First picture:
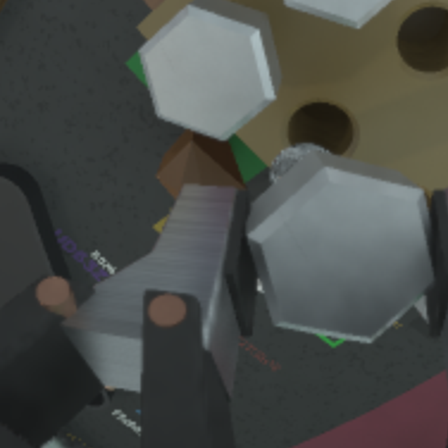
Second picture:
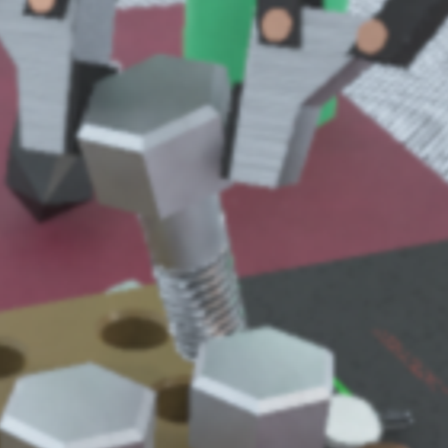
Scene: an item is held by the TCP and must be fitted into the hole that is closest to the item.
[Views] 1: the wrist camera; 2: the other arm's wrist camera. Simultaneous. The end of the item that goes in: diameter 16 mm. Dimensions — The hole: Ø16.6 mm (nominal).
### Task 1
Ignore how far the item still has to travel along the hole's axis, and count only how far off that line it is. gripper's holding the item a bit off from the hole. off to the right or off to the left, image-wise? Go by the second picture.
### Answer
to the right
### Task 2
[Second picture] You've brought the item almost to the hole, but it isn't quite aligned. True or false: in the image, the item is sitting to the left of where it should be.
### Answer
False
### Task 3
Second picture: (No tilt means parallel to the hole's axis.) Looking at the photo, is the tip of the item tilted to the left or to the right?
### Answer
To the right.
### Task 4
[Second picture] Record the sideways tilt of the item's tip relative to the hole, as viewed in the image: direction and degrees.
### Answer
Right, 13.6°
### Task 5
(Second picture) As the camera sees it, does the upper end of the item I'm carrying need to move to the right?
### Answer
Yes
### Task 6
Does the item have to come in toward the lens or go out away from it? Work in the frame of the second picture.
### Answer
in
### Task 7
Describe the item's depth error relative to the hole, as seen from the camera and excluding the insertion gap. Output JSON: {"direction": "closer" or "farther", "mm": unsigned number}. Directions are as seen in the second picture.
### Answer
{"direction": "farther", "mm": 4}
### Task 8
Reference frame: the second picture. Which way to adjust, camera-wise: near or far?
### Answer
Near.
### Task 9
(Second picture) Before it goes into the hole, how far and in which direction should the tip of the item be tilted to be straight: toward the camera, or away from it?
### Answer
11.9° toward the camera
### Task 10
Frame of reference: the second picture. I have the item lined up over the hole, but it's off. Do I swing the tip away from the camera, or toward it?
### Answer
Toward the camera.
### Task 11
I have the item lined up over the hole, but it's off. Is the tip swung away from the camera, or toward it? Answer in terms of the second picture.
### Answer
Away from the camera.
